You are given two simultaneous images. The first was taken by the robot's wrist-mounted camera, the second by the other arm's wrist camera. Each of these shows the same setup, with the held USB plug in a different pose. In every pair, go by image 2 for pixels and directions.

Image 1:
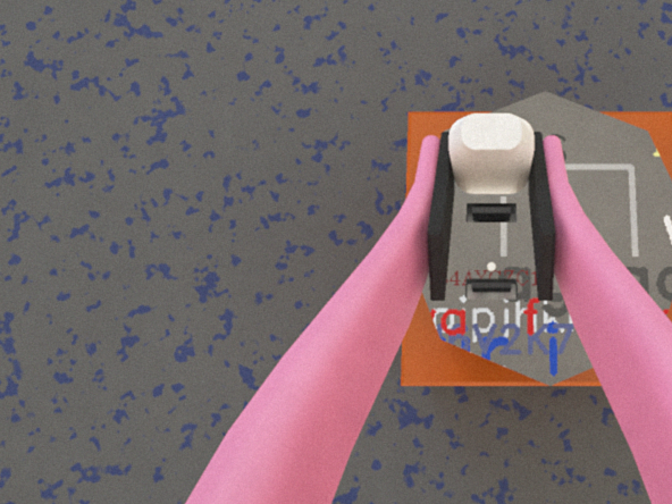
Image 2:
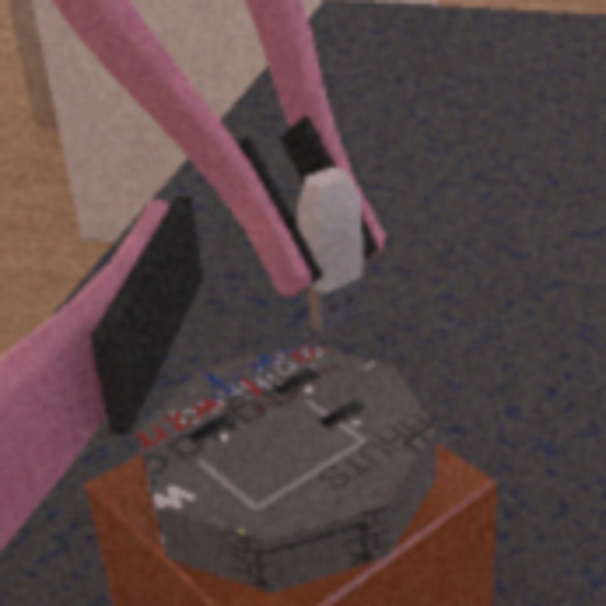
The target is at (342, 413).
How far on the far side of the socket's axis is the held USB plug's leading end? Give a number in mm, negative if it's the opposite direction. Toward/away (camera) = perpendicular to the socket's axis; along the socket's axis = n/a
0.0
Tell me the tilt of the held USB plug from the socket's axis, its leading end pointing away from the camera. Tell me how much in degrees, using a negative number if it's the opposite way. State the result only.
0
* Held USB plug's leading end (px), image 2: (336, 320)
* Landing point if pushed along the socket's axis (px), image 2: (342, 413)

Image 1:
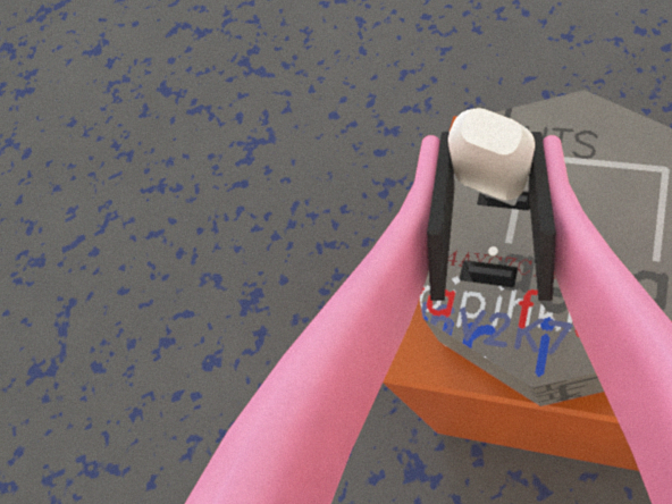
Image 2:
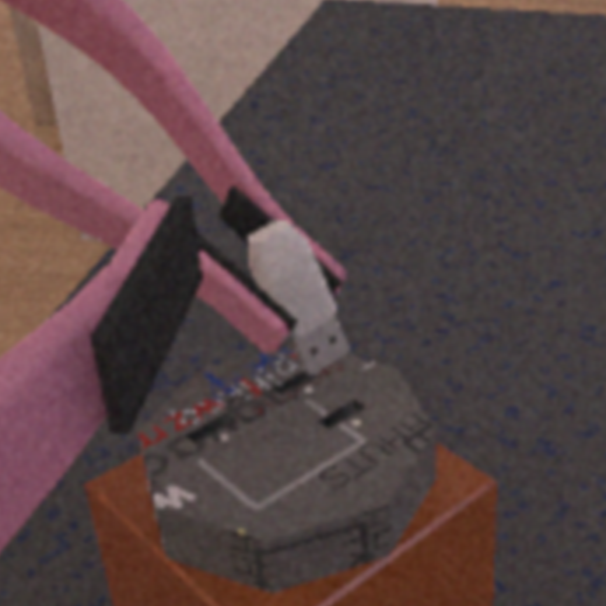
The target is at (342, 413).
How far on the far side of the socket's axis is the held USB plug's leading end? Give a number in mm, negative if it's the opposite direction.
3.6
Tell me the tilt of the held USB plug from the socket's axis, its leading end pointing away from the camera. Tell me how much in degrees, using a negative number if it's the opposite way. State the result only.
-4
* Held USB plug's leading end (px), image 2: (327, 360)
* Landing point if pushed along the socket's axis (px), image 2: (330, 405)

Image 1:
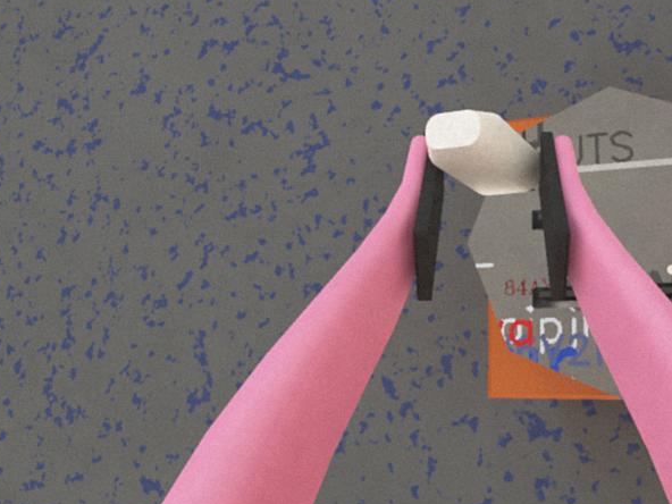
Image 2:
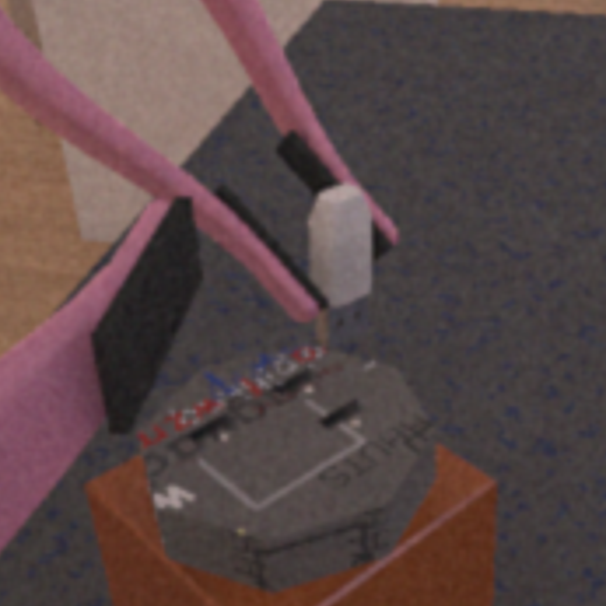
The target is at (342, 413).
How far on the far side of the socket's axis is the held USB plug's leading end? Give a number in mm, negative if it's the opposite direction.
-1.3
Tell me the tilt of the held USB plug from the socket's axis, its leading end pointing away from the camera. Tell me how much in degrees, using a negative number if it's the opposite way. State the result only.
0
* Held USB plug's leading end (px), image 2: (342, 335)
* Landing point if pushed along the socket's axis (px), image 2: (347, 416)

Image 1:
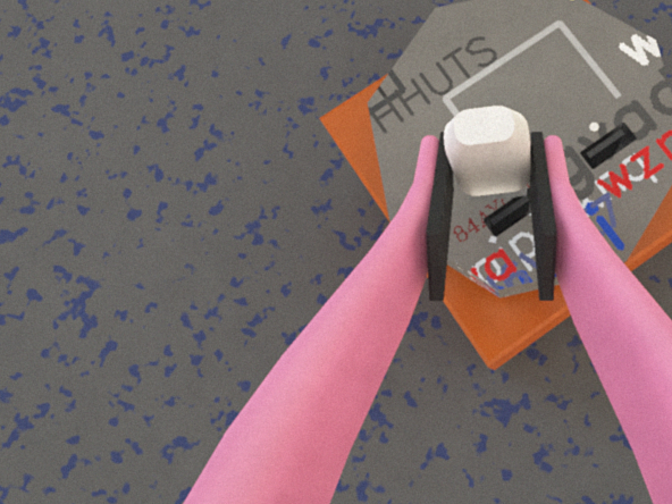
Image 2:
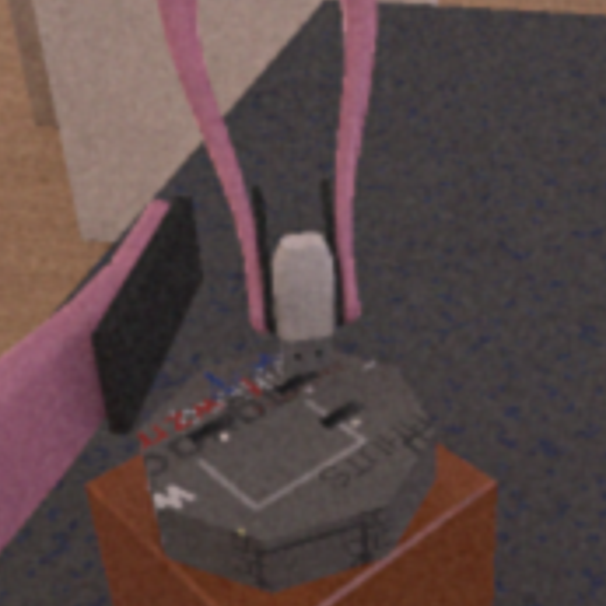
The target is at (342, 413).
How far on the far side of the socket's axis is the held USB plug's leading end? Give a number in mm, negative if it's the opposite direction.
11.4
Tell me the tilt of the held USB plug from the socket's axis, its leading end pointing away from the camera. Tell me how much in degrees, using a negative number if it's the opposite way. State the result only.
1
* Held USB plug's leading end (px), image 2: (307, 367)
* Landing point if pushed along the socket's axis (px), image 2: (308, 388)

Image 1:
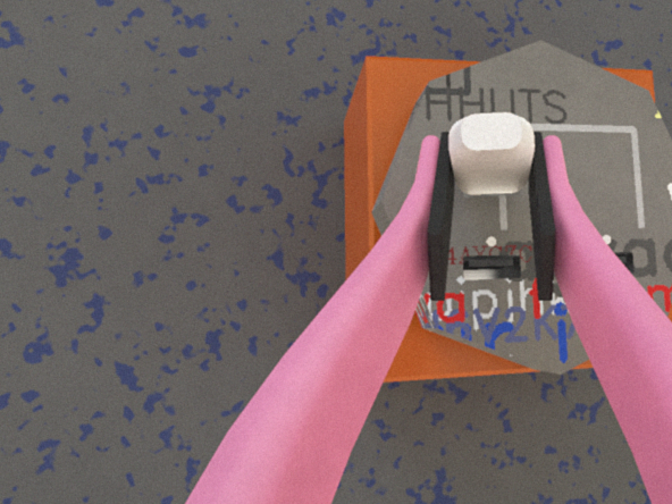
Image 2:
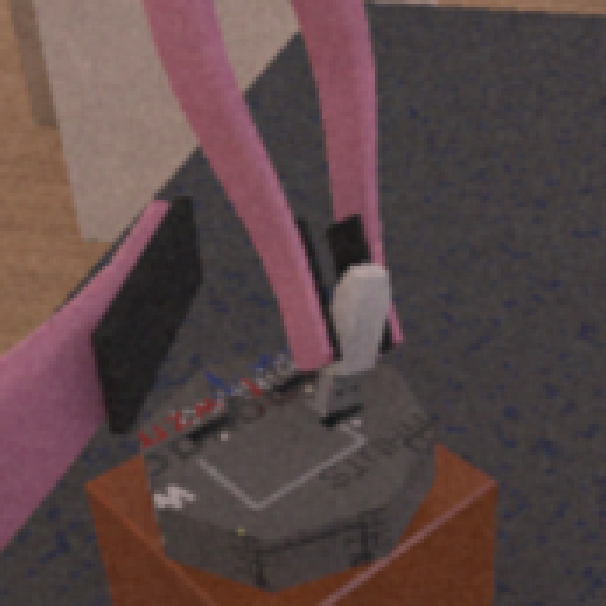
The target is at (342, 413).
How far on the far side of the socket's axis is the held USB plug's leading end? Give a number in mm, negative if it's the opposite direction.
1.4
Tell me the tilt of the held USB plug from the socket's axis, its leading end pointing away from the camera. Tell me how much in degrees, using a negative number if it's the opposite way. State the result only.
-7
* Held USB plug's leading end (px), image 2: (336, 405)
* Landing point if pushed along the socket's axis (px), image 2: (337, 410)

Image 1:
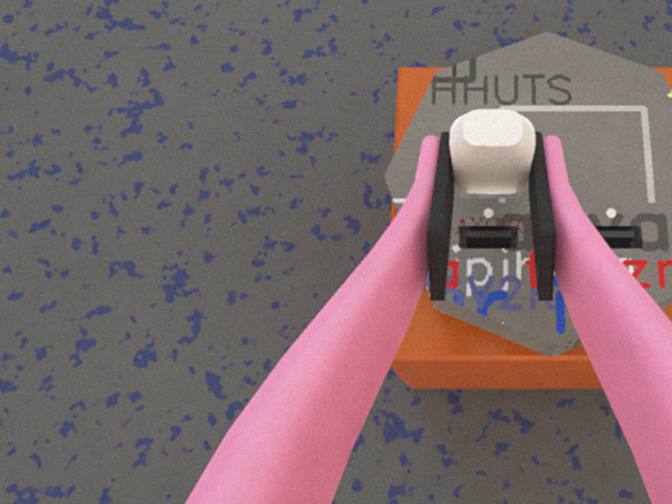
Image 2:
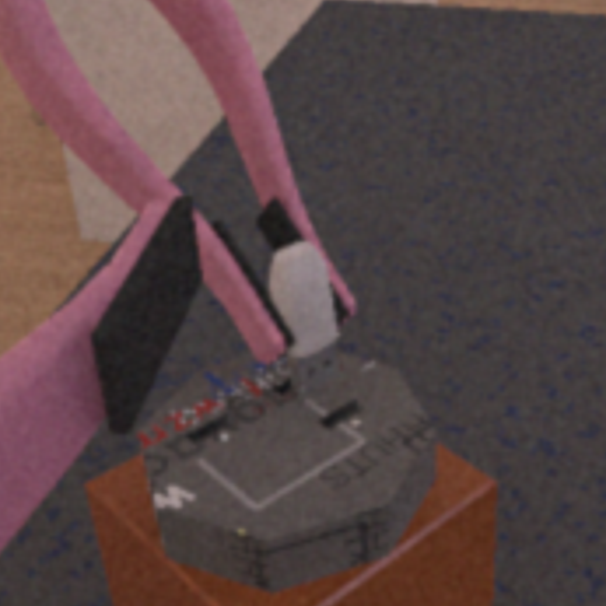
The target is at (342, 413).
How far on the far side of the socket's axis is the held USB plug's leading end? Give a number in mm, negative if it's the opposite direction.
7.1
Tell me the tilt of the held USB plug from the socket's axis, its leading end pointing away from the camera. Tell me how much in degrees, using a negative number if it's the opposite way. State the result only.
-4
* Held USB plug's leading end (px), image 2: (316, 383)
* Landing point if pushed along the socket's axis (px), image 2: (317, 398)
